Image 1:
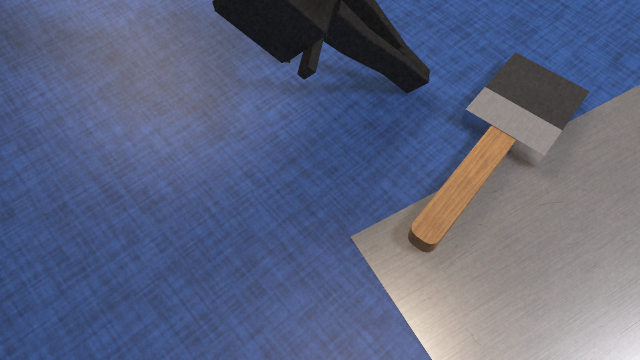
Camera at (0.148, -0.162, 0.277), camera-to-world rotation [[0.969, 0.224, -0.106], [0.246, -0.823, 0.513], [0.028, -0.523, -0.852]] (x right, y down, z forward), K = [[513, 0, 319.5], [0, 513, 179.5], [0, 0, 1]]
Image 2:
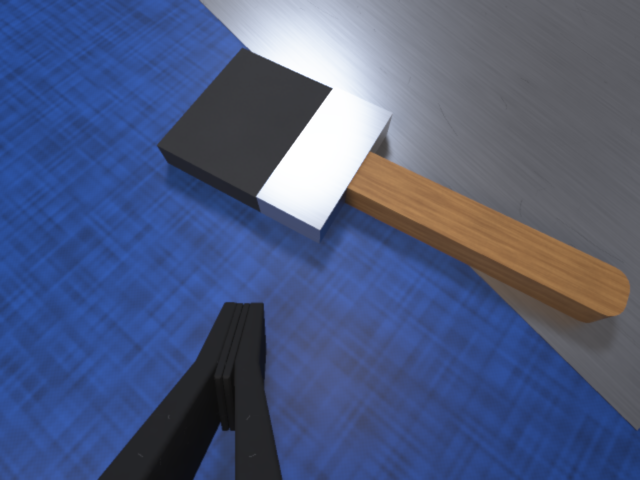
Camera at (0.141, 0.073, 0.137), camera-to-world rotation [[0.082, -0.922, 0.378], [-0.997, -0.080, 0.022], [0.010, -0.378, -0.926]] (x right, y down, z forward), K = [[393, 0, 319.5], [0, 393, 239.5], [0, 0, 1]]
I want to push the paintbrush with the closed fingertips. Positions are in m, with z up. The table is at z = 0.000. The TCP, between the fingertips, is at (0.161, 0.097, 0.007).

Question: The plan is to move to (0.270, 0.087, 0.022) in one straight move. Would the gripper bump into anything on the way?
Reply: Yes
